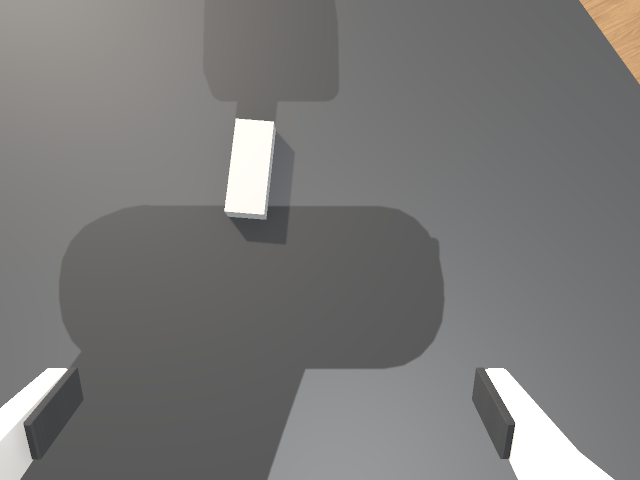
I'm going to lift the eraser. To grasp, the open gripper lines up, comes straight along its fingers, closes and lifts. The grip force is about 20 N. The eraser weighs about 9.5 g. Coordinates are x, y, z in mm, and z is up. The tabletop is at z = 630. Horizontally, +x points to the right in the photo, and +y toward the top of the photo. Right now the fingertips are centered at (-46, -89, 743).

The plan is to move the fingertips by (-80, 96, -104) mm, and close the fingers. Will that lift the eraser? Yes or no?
No
